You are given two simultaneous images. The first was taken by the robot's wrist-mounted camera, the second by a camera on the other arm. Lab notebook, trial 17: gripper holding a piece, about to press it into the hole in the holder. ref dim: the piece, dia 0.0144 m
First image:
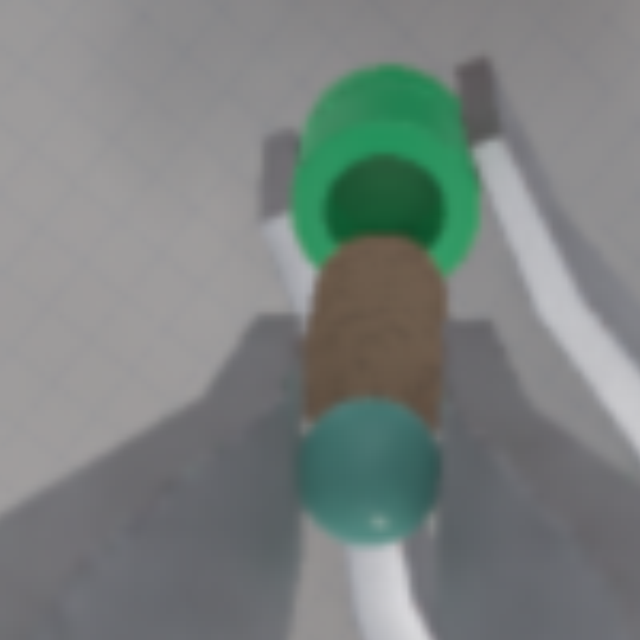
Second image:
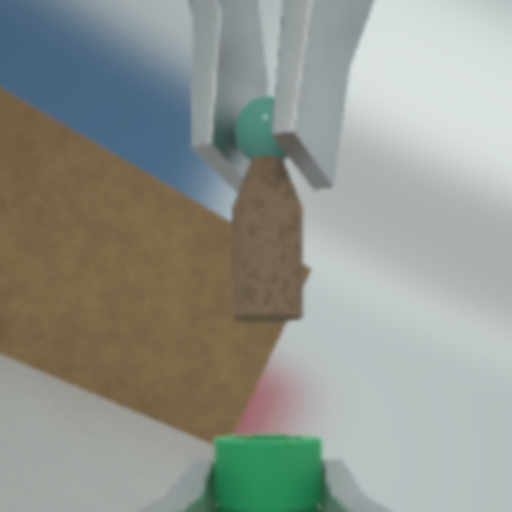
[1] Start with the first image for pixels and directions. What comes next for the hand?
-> It's lined up and straight, so guide it straight in.
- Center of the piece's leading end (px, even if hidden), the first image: [380, 296]
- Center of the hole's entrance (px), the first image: [385, 212]
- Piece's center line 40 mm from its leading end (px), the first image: [368, 490]
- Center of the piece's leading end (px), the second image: [267, 319]
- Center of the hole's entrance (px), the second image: [268, 437]
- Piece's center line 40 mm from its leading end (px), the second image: [267, 116]
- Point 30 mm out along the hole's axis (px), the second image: [267, 291]
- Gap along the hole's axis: 24.3 mm
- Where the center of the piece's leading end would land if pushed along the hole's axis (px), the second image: [268, 437]
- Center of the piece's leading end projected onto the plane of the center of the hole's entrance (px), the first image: [385, 212]
